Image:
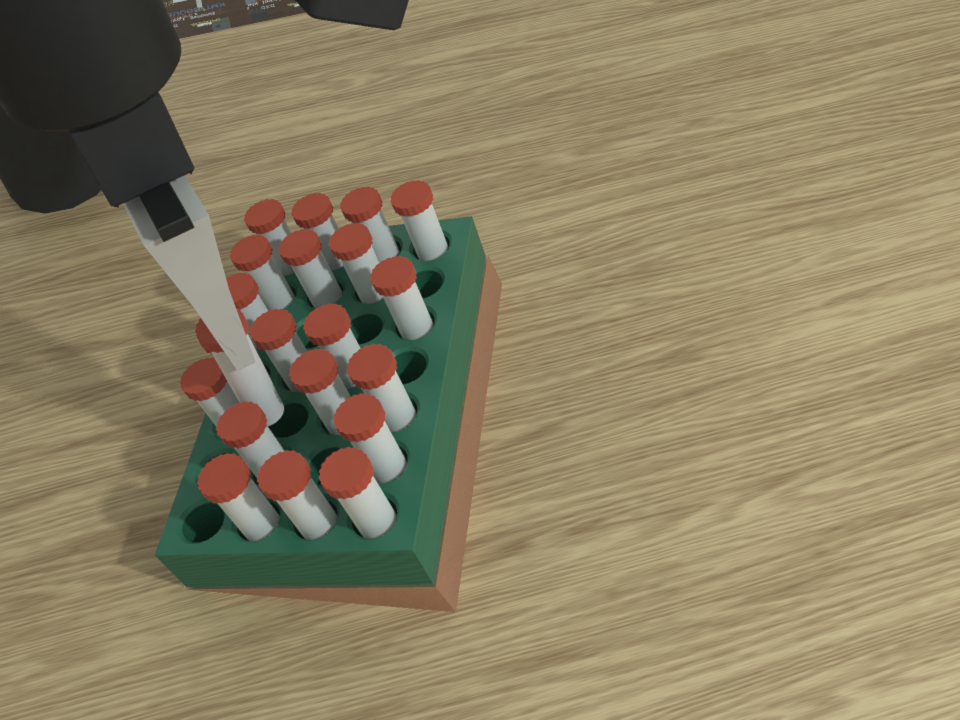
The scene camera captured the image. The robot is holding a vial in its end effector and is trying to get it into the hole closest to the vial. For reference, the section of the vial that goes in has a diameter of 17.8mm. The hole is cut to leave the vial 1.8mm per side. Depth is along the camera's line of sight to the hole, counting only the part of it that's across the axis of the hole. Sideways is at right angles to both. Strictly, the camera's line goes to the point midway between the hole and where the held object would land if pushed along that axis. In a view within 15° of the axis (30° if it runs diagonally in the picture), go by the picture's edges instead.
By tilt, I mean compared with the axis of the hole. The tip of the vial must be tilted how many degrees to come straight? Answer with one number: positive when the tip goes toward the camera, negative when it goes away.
+5°
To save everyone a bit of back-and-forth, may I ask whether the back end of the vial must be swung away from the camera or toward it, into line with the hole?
Away
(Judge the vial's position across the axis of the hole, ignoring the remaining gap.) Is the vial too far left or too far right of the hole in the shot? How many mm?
Left, 6.6 mm
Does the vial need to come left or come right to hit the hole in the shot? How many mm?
Right, 6.6 mm
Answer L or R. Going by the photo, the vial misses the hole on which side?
L
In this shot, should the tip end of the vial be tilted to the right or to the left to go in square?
It should be tilted to the right.
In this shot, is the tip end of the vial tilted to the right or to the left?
It's tilted to the left.
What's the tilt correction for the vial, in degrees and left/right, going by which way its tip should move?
4° right
